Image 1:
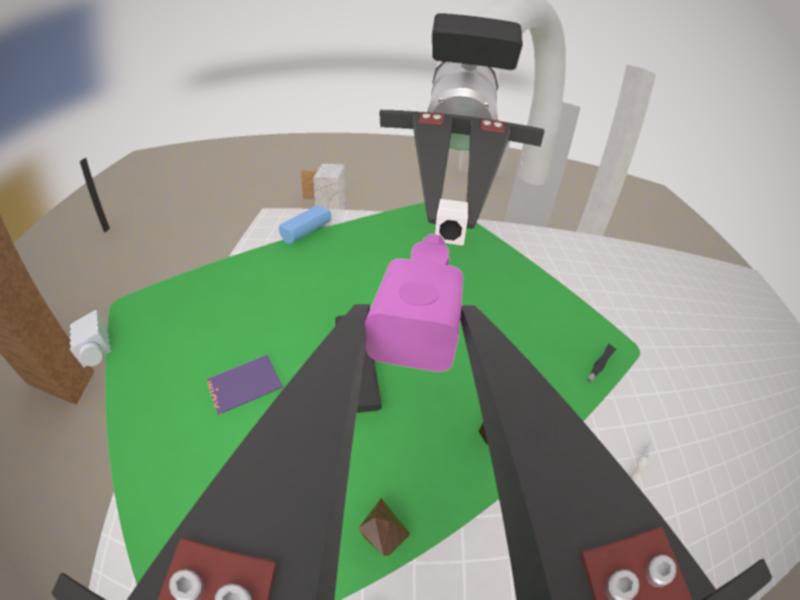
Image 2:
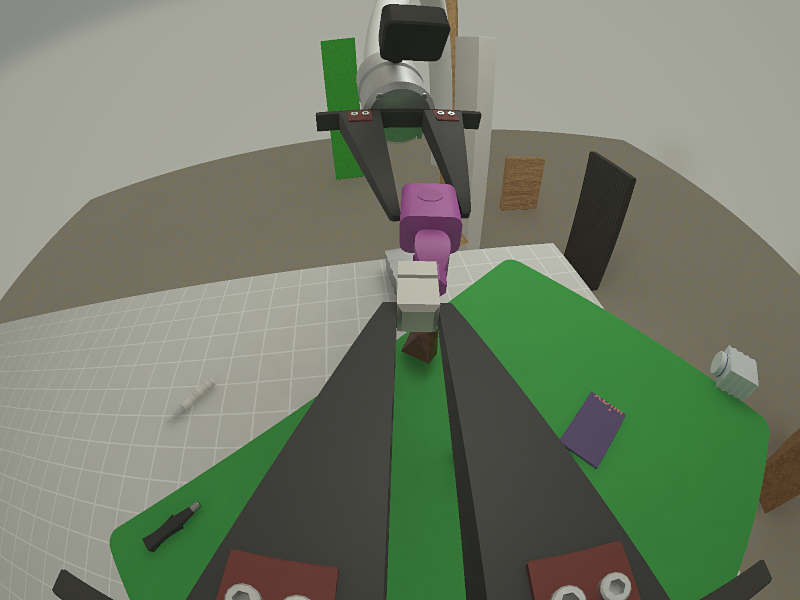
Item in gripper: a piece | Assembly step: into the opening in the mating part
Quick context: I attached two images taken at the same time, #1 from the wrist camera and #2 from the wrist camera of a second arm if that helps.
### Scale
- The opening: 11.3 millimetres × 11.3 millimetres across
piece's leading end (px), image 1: [434, 243]
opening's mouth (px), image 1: [450, 230]
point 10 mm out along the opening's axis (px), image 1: [449, 239]
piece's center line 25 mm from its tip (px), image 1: [428, 269]
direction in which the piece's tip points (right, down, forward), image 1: [0.19, -0.60, 0.78]
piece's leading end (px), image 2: [433, 289]
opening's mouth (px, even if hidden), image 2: [416, 275]
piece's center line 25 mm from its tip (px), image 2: [431, 251]
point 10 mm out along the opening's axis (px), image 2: [416, 258]
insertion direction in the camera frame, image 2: [-0.02, 0.73, -0.68]
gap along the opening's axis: 0.6 mm
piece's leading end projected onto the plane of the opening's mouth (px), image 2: [433, 290]
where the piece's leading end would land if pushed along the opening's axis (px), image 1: [434, 243]
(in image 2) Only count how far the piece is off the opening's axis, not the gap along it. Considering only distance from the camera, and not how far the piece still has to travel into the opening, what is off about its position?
It is too far from the camera
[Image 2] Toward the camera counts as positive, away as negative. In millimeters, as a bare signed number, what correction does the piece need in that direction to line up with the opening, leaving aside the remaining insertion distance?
8.9
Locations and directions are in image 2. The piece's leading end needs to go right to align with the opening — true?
no
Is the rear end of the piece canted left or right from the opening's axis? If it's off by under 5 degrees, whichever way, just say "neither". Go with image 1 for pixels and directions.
neither
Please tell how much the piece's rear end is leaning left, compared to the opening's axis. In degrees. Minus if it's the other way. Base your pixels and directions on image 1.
0.9
